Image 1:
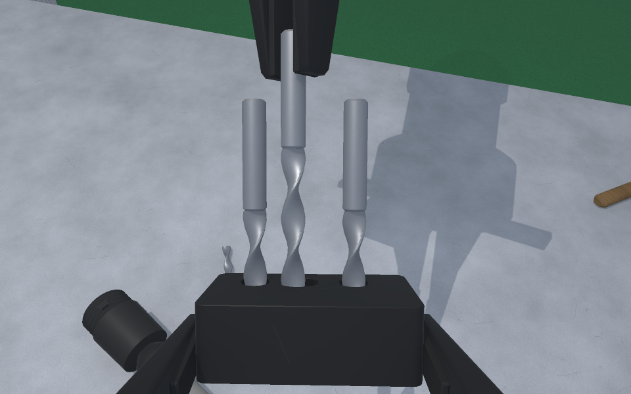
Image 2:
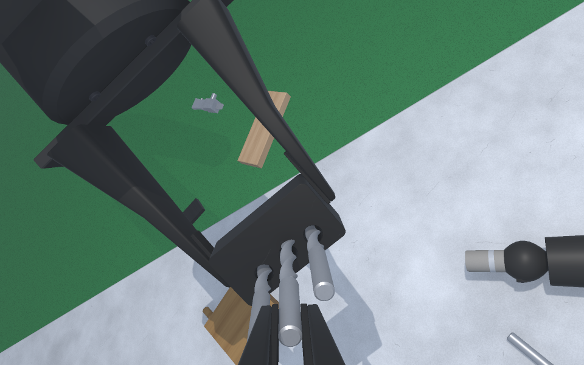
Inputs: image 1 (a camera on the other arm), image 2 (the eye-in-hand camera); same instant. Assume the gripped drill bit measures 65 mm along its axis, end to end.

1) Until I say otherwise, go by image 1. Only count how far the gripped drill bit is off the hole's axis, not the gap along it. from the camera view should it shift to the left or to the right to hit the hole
to the right
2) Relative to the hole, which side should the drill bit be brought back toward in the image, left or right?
Right
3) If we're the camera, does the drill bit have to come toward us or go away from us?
away from us
